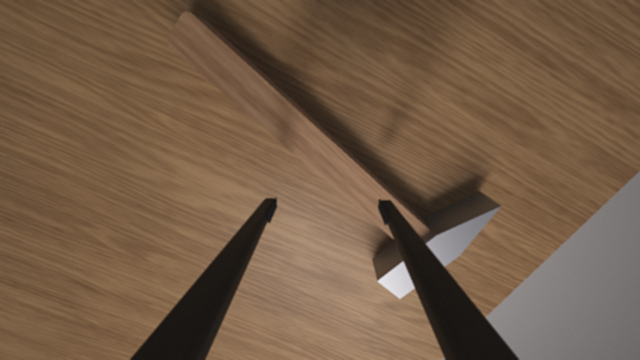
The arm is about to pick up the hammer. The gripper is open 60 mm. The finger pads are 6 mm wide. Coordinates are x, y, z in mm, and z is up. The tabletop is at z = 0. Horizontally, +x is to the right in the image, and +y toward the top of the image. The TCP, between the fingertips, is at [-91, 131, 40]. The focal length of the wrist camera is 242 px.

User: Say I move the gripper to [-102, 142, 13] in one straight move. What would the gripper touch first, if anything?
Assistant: The hammer
